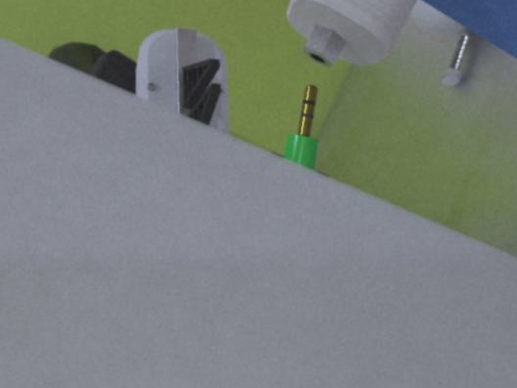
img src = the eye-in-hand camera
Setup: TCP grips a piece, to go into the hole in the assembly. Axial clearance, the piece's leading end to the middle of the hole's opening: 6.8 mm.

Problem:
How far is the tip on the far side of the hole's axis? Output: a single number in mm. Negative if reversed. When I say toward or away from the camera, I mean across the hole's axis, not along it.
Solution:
+2
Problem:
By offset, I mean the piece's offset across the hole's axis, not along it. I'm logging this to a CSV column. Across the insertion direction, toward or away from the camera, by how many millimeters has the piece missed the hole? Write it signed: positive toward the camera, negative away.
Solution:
-2
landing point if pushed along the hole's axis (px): (323,63)
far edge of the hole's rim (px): (316,60)
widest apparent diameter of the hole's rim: 16 px
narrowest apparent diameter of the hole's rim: 5 px
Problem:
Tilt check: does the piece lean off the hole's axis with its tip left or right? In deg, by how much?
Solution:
left, 18.3°
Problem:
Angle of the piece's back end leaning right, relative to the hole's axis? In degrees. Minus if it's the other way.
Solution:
+18.3
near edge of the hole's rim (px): (318,56)
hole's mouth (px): (317,58)
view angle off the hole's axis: 74.0°
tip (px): (312,86)
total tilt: 18.3°
